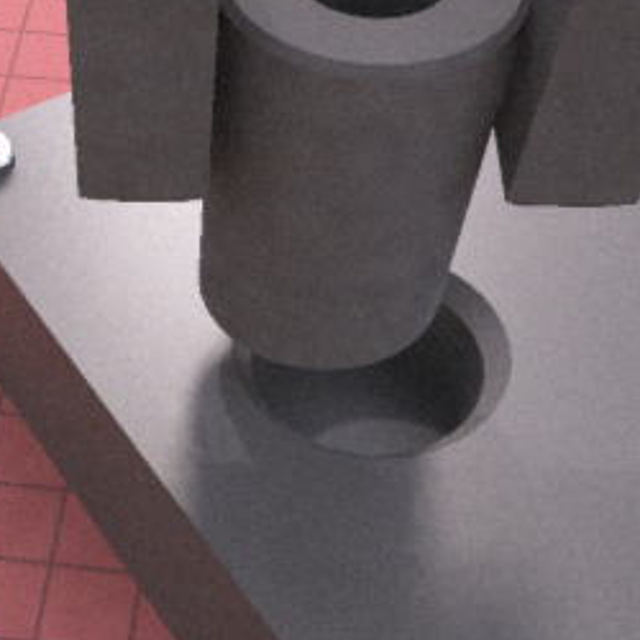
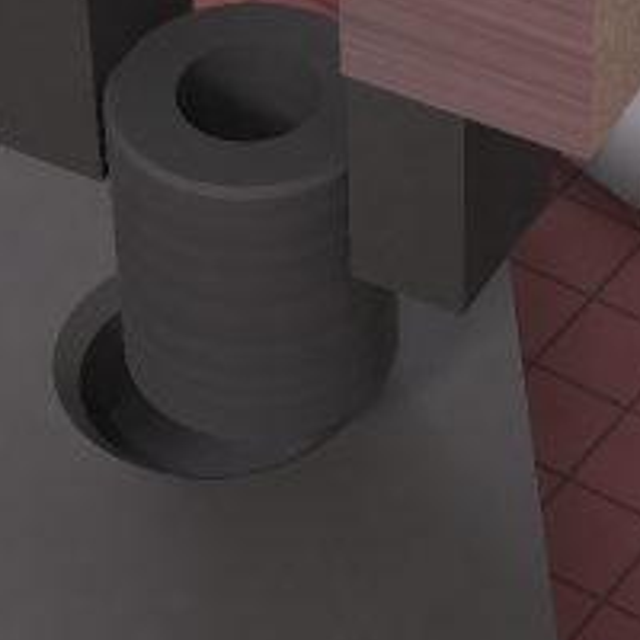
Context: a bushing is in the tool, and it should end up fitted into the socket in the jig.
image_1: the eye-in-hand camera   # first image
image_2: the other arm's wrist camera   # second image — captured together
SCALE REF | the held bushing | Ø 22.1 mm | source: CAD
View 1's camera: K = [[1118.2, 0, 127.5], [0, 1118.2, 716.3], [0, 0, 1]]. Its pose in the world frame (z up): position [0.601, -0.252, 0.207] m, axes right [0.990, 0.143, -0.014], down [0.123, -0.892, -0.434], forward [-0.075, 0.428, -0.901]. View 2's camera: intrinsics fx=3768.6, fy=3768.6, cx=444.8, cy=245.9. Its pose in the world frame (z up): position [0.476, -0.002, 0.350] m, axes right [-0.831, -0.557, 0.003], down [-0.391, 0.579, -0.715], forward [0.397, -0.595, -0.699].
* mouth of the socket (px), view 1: (370, 347)
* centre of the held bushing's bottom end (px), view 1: (318, 277)
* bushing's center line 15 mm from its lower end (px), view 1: (345, 127)
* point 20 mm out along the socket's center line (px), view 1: (416, 163)
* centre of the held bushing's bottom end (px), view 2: (261, 339)
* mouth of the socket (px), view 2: (214, 358)
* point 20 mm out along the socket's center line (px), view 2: (204, 183)
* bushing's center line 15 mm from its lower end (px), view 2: (254, 206)
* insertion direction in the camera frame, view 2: [0.00, 0.72, 0.70]
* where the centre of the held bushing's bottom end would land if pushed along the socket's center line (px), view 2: (264, 396)
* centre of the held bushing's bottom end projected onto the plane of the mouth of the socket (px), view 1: (309, 332)

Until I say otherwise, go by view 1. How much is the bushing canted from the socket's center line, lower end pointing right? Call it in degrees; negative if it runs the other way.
0

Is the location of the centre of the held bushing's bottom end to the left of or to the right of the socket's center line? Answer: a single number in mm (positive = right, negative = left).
-6.0

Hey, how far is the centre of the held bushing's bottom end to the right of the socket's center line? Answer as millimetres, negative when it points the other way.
-6.0

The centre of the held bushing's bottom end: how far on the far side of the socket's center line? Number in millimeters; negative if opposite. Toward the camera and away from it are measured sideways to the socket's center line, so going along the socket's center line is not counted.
+0.6

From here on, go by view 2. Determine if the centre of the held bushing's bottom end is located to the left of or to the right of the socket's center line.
right

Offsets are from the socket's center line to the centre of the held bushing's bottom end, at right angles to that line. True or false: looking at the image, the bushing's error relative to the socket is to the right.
True
